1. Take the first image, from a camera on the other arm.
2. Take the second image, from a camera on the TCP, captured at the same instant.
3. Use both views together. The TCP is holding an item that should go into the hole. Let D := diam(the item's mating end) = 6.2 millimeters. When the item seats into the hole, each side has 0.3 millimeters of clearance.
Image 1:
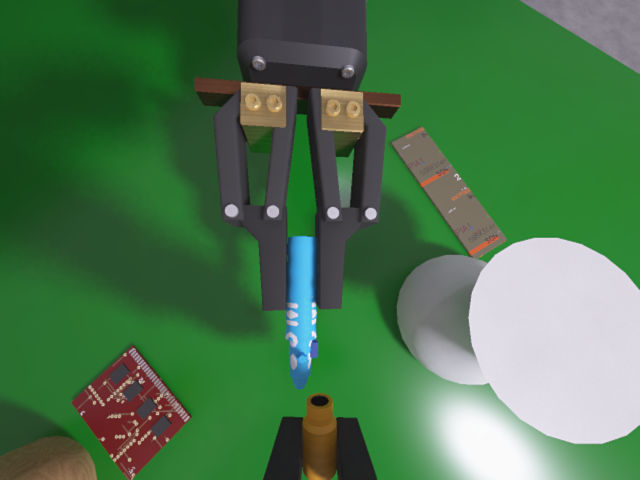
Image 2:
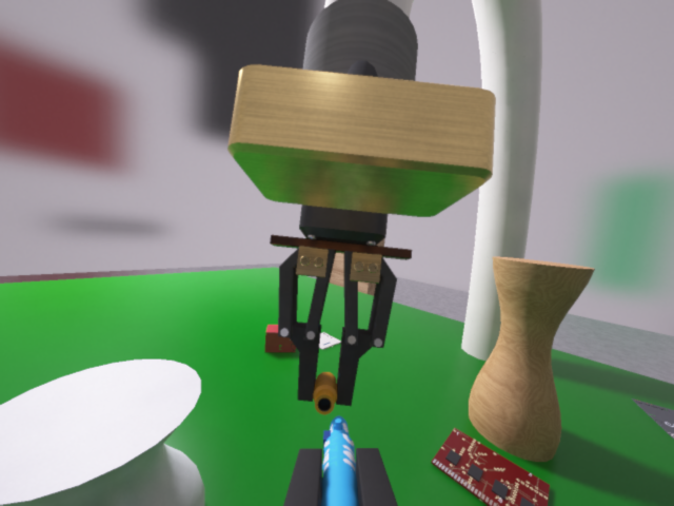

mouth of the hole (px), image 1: (319, 400)
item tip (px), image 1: (300, 386)
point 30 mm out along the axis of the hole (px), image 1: (319, 322)
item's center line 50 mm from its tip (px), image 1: (301, 266)
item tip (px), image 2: (338, 419)
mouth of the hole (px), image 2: (324, 404)
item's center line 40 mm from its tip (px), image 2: (339, 489)
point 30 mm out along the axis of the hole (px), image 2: (321, 447)
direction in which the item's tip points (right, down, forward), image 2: [0.01, 0.05, 1.00]
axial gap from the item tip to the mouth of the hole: 2.4 mm
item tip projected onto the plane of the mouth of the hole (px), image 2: (338, 416)
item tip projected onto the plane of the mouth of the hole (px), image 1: (299, 392)
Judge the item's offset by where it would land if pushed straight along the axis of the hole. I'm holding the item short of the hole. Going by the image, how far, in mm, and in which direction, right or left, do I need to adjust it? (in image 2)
7.6 mm, left
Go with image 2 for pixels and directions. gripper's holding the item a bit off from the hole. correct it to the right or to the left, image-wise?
to the left
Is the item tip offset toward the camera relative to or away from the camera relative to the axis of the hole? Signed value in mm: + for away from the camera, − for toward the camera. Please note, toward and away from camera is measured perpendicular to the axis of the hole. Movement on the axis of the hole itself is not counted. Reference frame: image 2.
5.9
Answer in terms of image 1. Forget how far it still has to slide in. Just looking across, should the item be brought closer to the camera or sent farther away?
closer
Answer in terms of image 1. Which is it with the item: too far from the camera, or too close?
Too far from the camera, 5.5 mm.
